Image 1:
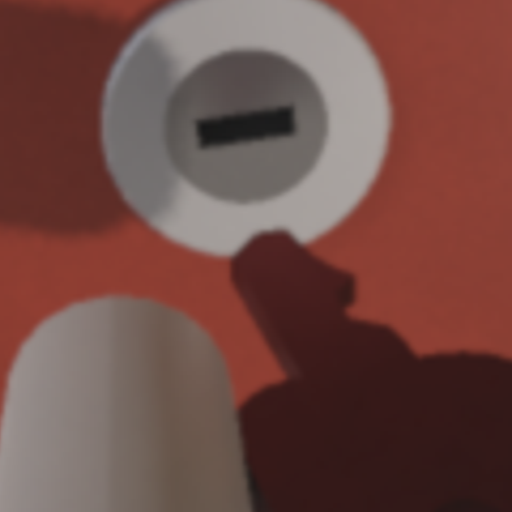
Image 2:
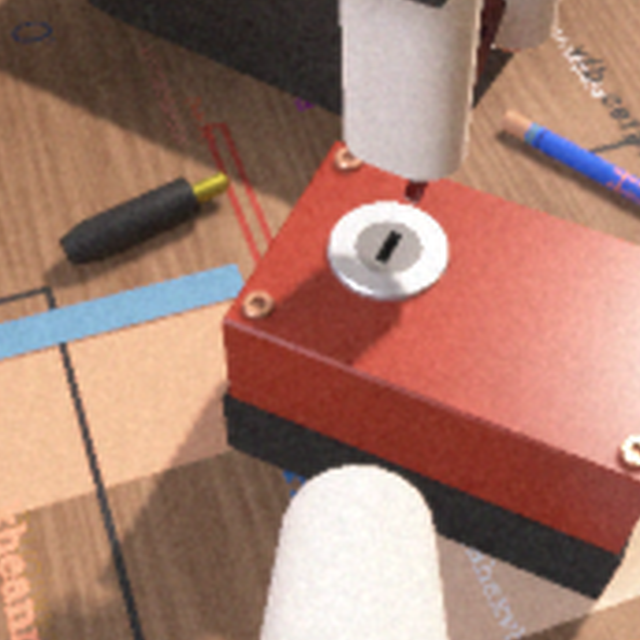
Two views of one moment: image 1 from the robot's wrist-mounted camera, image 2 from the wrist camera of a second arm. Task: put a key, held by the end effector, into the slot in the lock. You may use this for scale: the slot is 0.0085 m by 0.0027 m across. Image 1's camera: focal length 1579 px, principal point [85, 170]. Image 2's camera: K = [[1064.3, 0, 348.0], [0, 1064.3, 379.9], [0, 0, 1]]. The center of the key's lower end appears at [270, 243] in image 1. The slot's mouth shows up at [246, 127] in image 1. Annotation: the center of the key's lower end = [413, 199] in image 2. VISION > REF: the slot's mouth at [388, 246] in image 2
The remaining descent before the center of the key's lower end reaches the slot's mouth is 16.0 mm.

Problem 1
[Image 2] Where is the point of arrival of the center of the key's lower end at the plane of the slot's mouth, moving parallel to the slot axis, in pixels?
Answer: [407, 253]
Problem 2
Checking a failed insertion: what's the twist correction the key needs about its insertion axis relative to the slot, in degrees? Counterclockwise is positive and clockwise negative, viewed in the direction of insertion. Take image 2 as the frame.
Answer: 5.1°
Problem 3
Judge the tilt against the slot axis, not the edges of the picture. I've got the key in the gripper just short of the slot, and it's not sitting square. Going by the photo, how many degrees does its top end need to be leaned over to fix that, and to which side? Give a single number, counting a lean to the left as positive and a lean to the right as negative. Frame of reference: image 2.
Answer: 10.1°
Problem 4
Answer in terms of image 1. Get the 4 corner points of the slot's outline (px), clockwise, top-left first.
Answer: [194, 120], [293, 104], [297, 134], [199, 149]
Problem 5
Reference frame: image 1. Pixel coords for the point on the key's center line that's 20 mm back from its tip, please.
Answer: [363, 384]
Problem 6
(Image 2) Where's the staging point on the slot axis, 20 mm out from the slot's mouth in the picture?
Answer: [395, 178]
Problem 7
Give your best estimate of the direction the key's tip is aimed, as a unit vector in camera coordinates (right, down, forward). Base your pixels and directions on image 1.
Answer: [-0.20, -0.42, 0.88]
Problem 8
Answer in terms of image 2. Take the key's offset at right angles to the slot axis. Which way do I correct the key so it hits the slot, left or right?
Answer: left
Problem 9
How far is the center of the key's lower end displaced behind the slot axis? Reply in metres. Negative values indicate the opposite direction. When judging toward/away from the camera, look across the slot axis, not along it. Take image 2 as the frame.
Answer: -0.0012
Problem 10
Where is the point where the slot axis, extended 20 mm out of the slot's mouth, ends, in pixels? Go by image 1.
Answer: [268, 215]
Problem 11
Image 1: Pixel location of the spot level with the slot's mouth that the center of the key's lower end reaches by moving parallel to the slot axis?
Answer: [253, 170]
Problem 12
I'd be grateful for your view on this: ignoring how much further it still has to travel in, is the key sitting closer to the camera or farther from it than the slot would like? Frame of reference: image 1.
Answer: farther
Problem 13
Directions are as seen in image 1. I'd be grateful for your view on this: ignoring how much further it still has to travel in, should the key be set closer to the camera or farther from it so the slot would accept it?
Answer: closer
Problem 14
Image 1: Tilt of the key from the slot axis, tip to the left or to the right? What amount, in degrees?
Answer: 10.5 deg left
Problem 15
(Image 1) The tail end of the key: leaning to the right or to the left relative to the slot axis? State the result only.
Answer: right
